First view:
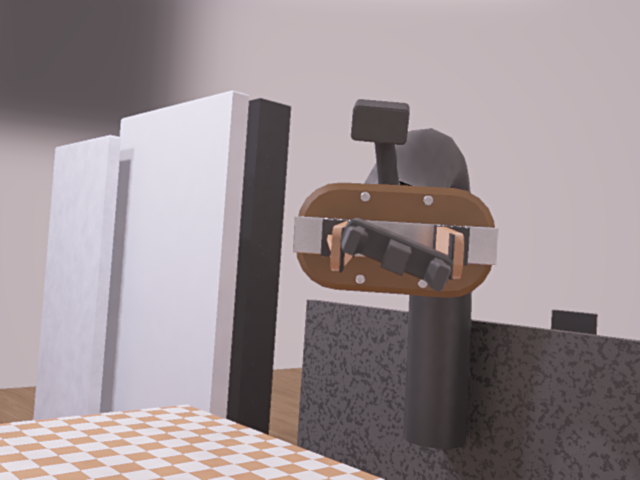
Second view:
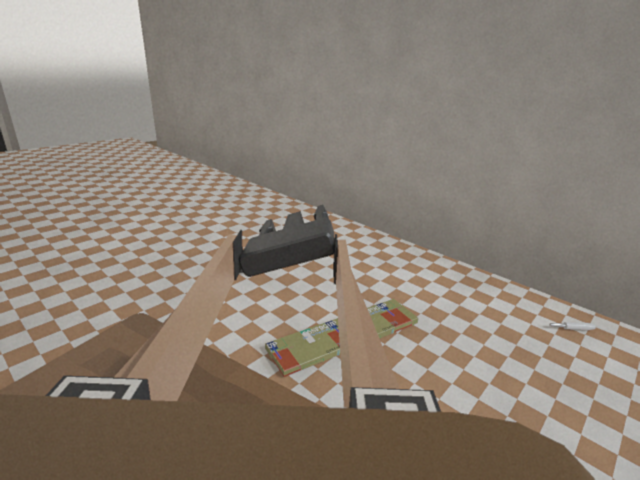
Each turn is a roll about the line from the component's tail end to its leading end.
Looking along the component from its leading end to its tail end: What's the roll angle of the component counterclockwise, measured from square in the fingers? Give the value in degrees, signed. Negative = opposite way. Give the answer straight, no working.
-19

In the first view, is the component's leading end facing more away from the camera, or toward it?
Toward

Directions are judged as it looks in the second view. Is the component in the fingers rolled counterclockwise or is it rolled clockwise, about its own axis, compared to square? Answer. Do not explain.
Counterclockwise

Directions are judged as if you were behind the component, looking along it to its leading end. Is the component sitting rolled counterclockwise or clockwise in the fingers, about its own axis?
Counterclockwise

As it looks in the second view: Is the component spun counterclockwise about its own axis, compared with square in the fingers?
Yes
